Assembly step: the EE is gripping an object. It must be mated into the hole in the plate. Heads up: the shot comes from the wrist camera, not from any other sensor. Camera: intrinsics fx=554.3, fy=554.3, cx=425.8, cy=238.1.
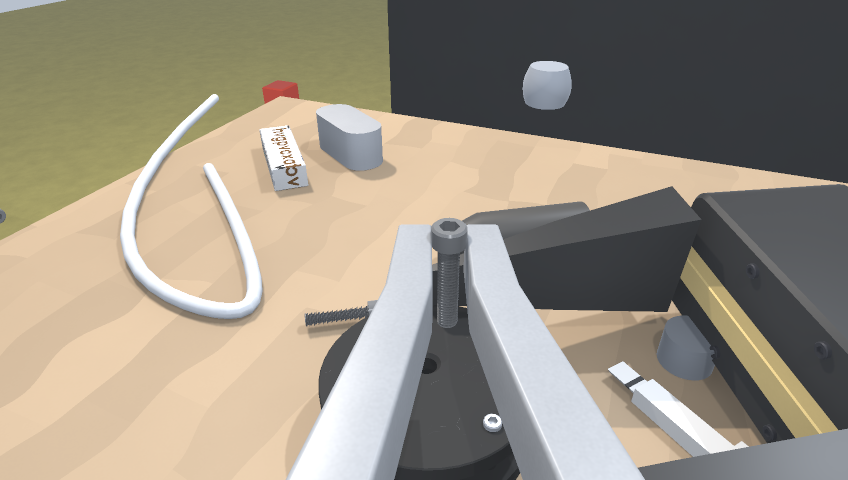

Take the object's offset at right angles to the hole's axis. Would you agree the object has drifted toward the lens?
Yes
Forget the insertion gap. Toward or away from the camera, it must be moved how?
Away from the camera
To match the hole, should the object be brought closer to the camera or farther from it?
Farther
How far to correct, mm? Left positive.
6.3 mm
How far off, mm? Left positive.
-6.3 mm
